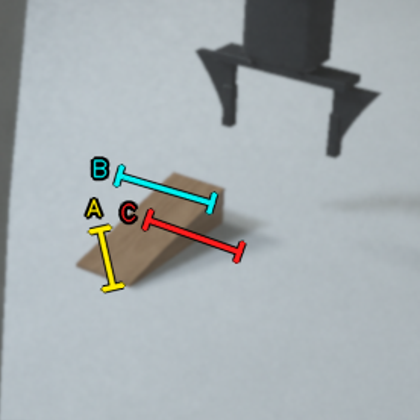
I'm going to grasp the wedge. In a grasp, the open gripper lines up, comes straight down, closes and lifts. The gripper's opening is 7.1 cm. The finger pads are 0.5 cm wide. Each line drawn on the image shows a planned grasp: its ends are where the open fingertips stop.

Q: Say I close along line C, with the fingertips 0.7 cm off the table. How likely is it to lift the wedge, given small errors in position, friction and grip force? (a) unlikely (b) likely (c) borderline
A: a
